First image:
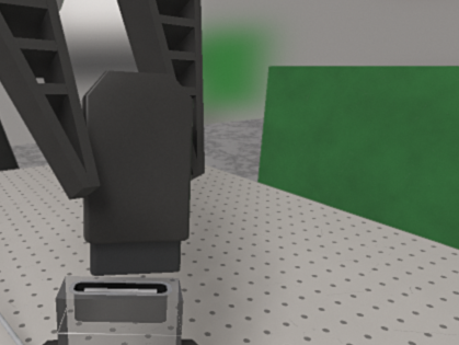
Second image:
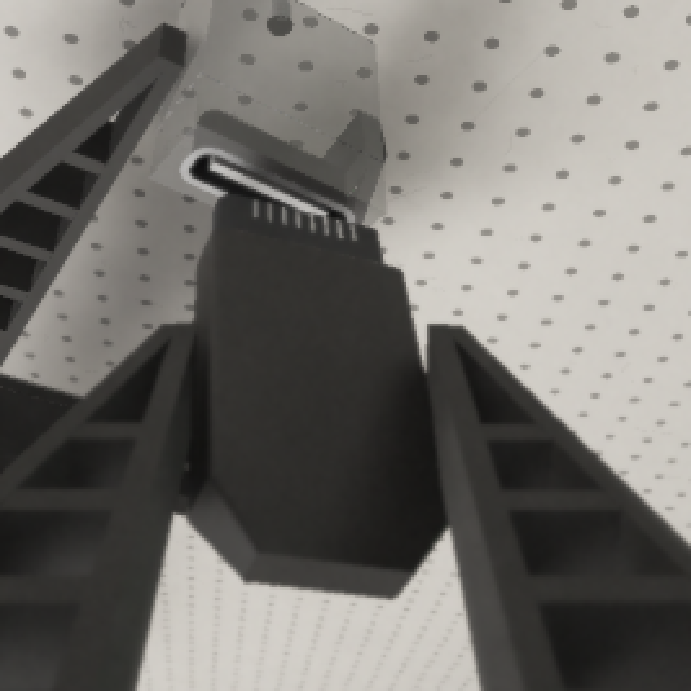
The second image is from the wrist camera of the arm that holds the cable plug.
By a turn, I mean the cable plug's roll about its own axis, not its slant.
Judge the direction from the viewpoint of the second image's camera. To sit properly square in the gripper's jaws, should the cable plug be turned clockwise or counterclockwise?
Counterclockwise
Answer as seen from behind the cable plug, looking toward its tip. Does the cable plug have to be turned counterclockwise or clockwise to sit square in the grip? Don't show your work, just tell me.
Counterclockwise
